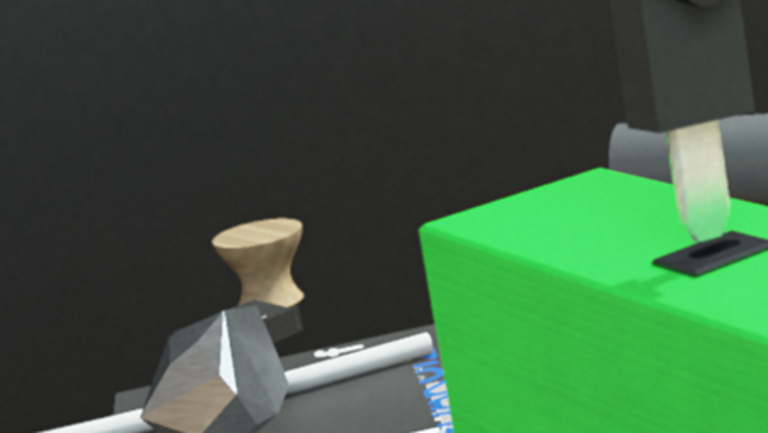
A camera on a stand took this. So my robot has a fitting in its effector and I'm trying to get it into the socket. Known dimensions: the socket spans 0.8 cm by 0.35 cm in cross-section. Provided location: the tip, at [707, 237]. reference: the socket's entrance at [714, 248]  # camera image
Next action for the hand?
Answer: Swing the fitting's rear end 5 deg toward the camera, pivoting on its tip. Turn it 8 deg counterclockwise, as seen from its rear end. Move the fitting 0.7 mm right and 1.4 mm away from the camera. Then slide it straight in.
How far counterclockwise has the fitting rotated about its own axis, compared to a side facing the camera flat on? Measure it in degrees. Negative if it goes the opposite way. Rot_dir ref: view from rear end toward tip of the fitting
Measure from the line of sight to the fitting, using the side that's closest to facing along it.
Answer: 29
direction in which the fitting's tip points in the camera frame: [0.14, 0.98, 0.14]
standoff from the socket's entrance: 2.1 mm
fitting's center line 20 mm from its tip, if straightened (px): [688, 86]
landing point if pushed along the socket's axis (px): [709, 252]
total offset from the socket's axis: 1.5 mm
